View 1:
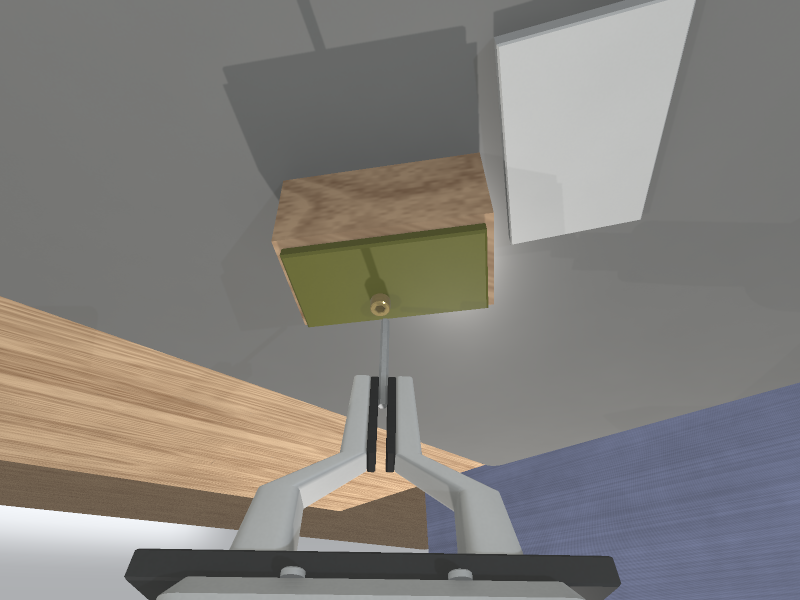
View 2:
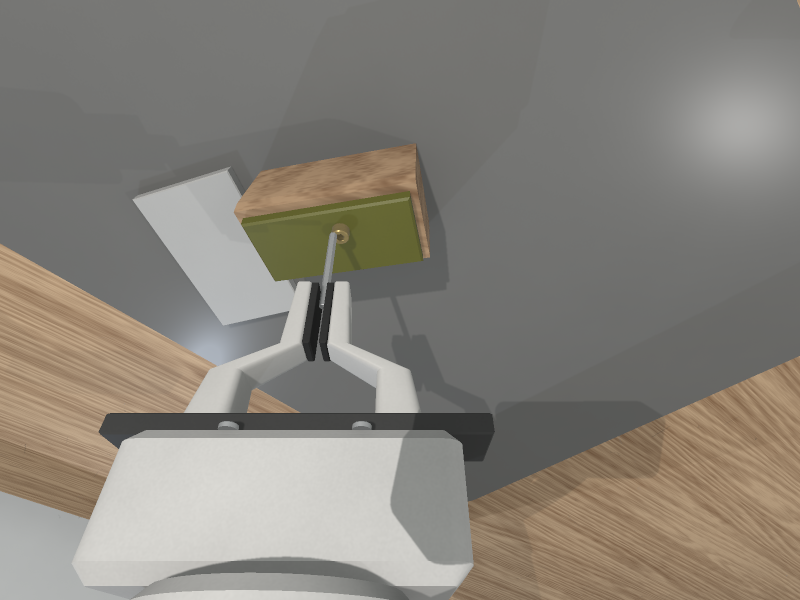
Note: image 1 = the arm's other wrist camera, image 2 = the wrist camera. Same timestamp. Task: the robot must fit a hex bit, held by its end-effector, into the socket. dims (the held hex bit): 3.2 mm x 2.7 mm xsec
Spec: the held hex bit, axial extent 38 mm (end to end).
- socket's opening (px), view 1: x=380, y=309
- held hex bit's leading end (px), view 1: x=385, y=320
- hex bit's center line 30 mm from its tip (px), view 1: x=383, y=385
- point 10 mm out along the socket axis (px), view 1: x=379, y=328
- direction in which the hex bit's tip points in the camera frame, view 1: [0.00, -0.67, 0.74]
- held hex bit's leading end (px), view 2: x=333, y=234
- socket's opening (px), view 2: x=339, y=237
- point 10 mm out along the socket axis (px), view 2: x=337, y=254
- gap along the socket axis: 2 mm
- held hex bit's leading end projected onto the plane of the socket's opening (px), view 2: x=333, y=231
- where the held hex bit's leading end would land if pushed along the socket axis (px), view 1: x=385, y=316

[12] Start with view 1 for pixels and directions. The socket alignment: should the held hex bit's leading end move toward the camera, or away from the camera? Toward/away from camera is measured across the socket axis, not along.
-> toward

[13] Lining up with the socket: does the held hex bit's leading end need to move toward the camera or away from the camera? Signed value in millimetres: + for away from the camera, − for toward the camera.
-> -4

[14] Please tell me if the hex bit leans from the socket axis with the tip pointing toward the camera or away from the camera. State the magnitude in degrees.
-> 0°

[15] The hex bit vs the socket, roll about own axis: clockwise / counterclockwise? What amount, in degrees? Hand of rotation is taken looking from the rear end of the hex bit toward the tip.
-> Can't tell exactly from this view: somewhere between 29° clockwise and 8° counterclockwise. A closer look or another angle would help.
